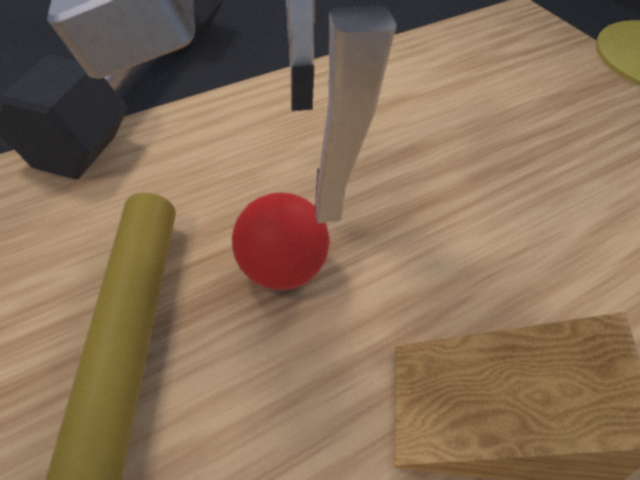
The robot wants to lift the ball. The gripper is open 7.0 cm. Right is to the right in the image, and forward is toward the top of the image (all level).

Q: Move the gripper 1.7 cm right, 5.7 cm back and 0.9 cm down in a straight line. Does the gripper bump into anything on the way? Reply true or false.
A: false
